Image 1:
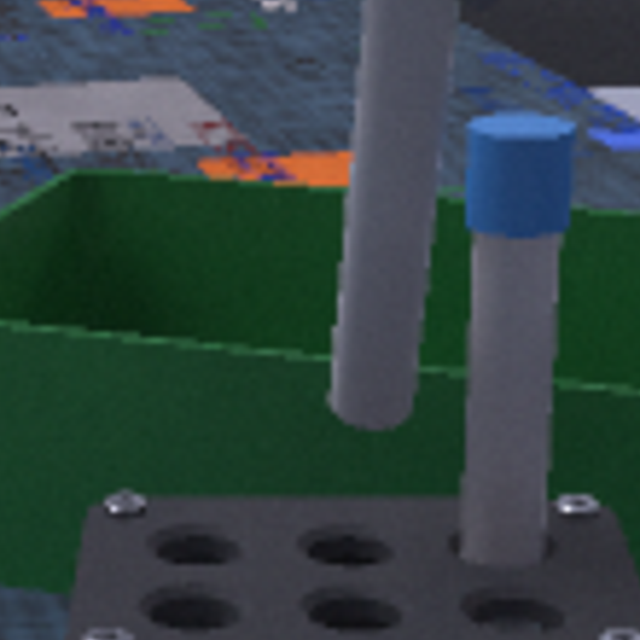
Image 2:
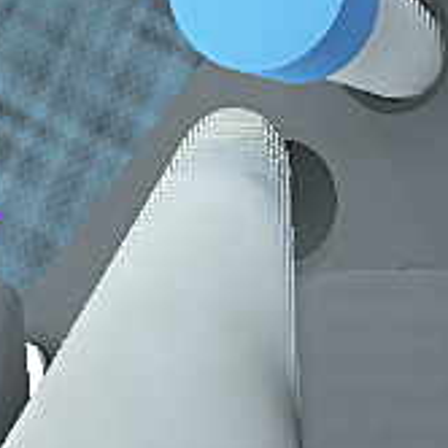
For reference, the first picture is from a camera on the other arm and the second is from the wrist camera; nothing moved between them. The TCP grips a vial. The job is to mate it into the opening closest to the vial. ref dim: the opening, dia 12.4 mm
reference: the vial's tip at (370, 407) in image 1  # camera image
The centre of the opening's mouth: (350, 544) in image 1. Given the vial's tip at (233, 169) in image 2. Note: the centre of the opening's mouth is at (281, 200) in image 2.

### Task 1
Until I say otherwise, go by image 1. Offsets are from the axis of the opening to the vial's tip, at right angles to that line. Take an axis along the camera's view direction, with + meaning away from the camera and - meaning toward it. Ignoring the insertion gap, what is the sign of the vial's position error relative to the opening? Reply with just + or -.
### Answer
+
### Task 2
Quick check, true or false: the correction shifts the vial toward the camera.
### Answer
True
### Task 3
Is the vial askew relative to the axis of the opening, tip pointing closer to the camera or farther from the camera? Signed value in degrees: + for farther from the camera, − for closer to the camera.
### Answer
16
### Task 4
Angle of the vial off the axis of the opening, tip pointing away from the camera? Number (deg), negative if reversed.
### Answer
16
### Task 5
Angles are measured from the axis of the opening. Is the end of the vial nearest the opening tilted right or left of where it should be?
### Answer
left
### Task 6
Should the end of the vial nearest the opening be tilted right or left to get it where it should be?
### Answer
right
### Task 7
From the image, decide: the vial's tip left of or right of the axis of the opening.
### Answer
Right
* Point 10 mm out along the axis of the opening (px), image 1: (351, 477)
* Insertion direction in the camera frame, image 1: [0.01, 0.93, 0.37]
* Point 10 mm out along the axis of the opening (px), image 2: (258, 203)
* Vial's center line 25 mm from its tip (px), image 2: (219, 221)
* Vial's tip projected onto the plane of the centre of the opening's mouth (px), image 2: (282, 168)
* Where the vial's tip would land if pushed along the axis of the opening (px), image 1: (367, 538)
